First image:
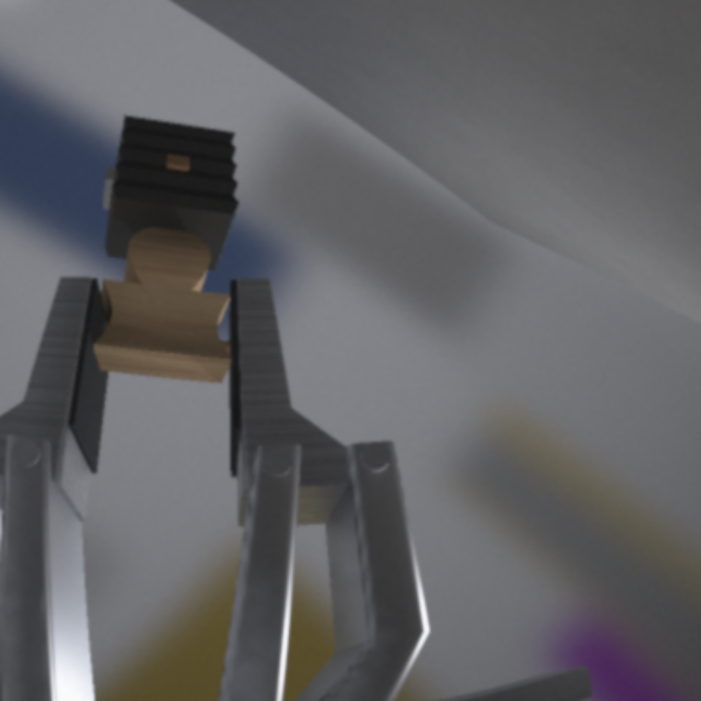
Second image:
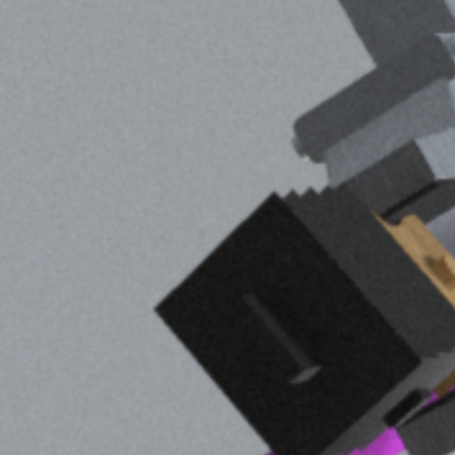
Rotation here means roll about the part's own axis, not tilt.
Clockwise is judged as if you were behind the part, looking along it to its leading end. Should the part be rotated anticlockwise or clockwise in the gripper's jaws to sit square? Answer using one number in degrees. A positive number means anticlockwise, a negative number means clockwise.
+12

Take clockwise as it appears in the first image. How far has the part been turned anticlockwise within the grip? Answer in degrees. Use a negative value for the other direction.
-12
